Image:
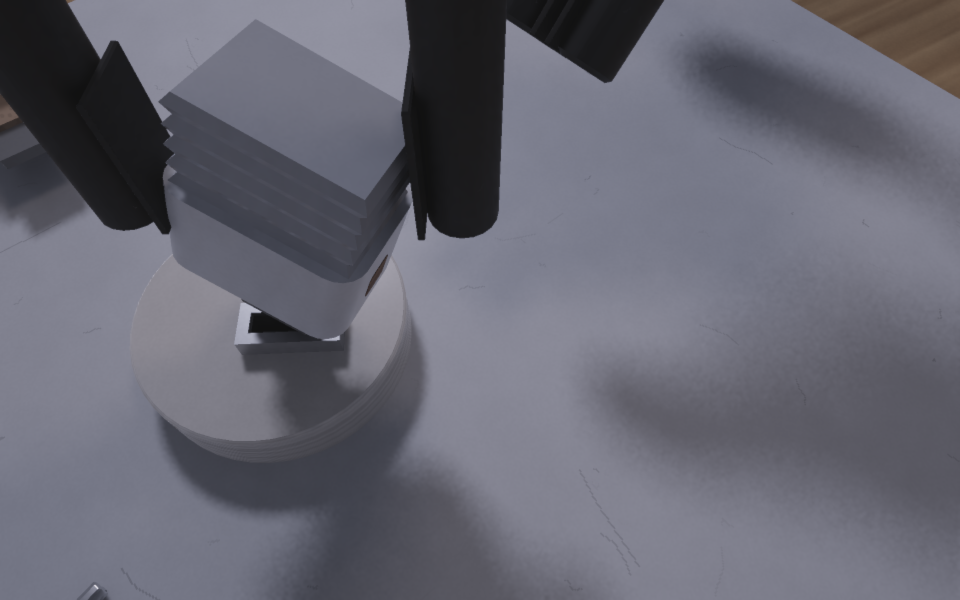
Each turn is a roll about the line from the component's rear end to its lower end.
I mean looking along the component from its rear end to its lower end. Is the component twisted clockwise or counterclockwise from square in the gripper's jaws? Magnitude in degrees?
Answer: 21° clockwise
